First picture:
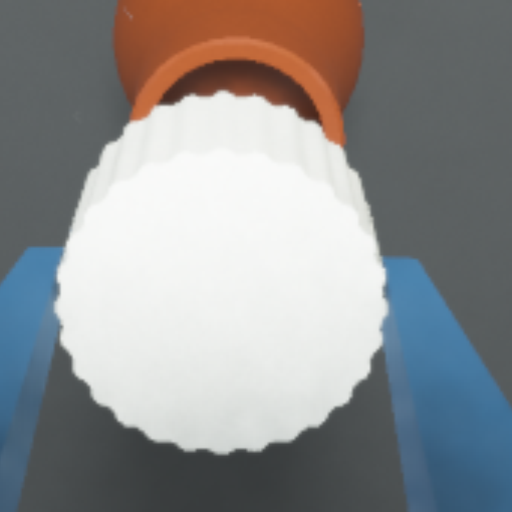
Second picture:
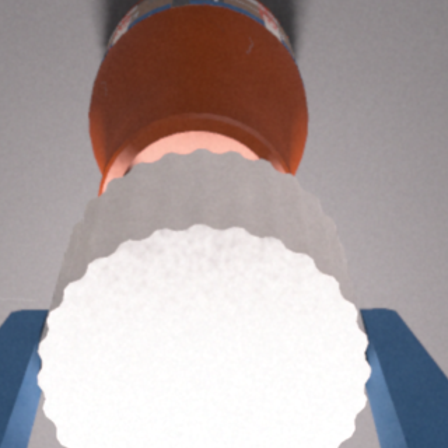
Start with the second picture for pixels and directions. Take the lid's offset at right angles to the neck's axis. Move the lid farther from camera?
Yes

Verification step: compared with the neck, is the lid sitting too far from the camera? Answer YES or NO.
NO

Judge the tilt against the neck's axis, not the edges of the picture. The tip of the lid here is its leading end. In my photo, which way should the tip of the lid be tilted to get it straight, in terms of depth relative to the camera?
Away from the camera

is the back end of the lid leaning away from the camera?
yes

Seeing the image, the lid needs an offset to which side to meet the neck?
The left
